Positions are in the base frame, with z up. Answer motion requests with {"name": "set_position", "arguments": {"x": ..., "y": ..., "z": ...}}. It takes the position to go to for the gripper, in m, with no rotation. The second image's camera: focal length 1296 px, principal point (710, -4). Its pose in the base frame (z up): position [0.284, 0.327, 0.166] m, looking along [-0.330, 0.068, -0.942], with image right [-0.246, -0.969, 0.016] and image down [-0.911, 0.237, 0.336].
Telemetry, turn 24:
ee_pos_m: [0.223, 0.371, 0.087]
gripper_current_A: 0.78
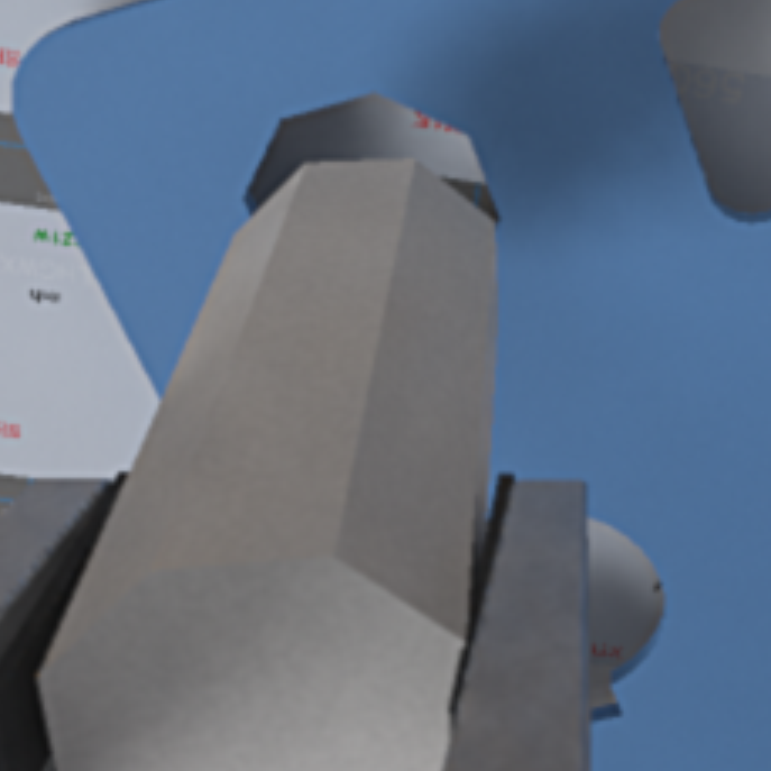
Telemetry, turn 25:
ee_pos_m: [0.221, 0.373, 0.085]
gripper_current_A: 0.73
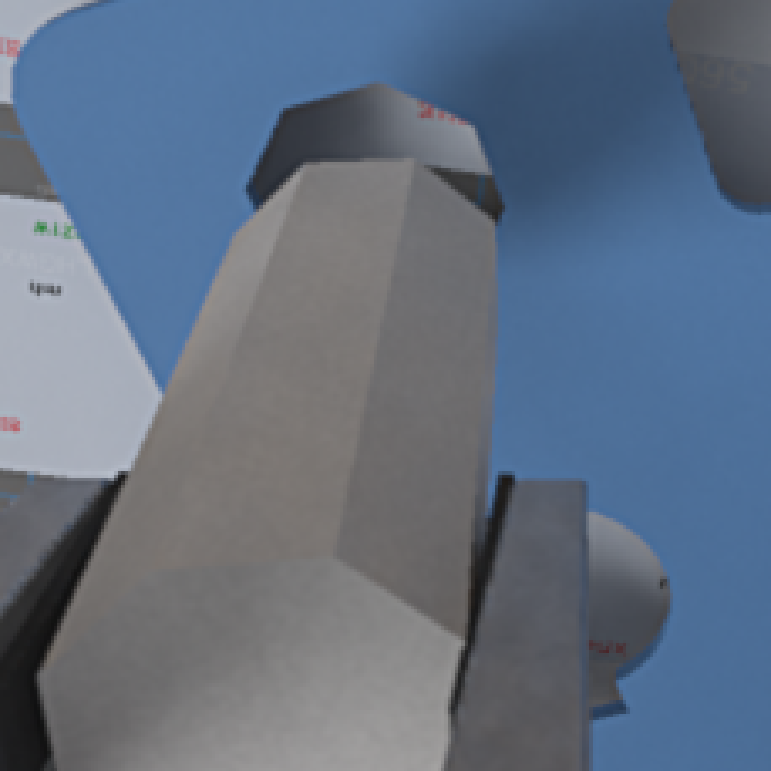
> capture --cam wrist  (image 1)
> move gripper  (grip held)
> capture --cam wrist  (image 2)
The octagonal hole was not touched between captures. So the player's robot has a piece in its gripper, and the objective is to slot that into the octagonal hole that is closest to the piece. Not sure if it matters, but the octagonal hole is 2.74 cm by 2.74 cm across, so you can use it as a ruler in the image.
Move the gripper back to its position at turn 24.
{"name": "set_position", "arguments": {"x": 0.223, "y": 0.371, "z": 0.087}}
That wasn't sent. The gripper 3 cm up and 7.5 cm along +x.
{"name": "set_position", "arguments": {"x": 0.296, "y": 0.373, "z": 0.115}}
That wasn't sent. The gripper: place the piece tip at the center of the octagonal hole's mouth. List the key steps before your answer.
Now at [0.221, 0.373, 0.085]
Move by [0.001, 0.003, -0.015]
x: 0.221 + 0.001 = 0.222
y: 0.373 + 0.003 = 0.376
z: 0.085 - 0.015 = 0.070
=> {"name": "set_position", "arguments": {"x": 0.222, "y": 0.376, "z": 0.070}}
